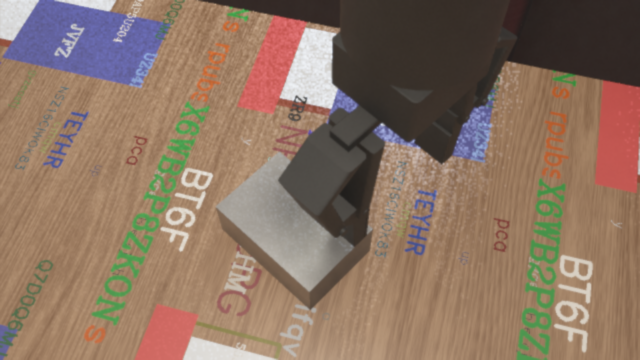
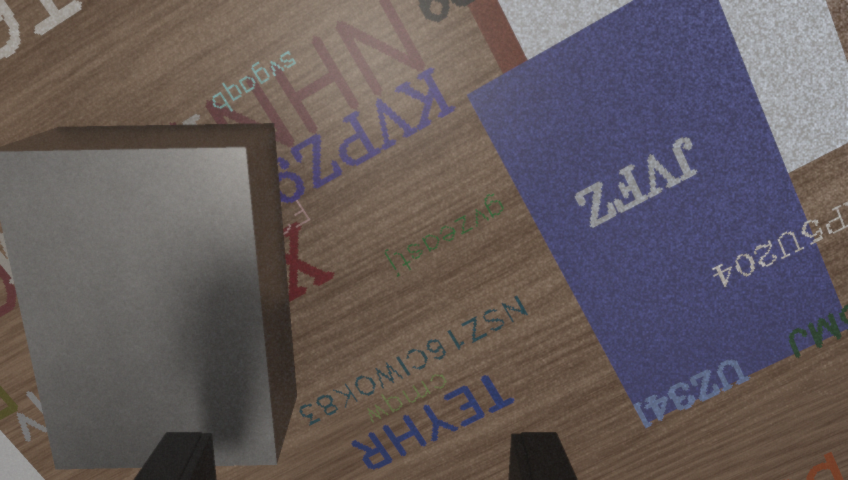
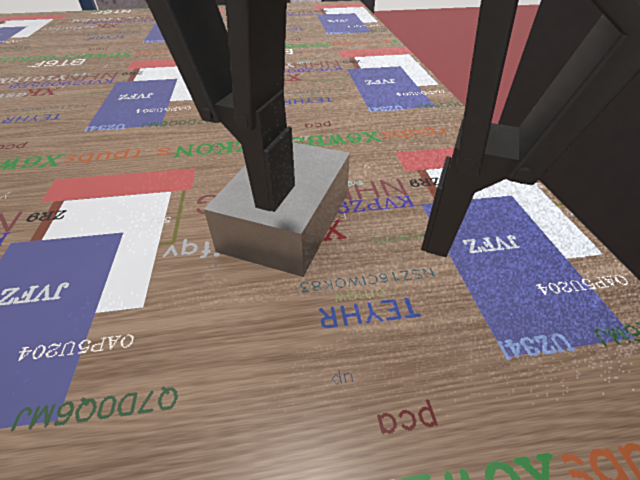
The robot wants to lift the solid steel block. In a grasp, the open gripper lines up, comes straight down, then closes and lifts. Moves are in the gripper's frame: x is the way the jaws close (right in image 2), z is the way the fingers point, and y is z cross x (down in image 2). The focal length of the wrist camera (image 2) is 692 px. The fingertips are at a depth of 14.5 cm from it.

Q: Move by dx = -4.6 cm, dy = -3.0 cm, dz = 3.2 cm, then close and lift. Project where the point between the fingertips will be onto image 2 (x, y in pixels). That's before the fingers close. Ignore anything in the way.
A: (176, 282)

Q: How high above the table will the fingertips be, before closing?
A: 0.9 cm

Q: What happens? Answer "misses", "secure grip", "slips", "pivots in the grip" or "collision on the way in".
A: secure grip
